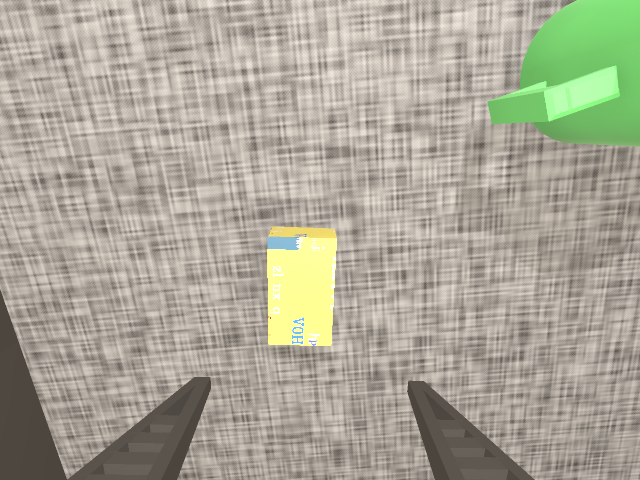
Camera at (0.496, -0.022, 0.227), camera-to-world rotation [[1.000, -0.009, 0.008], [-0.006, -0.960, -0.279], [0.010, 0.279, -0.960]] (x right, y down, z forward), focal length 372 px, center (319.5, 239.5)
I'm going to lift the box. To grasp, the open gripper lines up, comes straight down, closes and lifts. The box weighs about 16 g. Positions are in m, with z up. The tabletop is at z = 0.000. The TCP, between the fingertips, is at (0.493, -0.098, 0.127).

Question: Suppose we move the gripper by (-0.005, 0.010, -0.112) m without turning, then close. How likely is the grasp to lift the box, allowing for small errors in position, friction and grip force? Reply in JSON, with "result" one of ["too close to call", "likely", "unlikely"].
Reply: {"result": "likely"}

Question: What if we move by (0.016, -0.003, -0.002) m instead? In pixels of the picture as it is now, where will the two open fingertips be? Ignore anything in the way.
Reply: (263, 386) and (455, 389)

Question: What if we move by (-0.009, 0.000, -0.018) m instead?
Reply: (199, 350) and (371, 354)
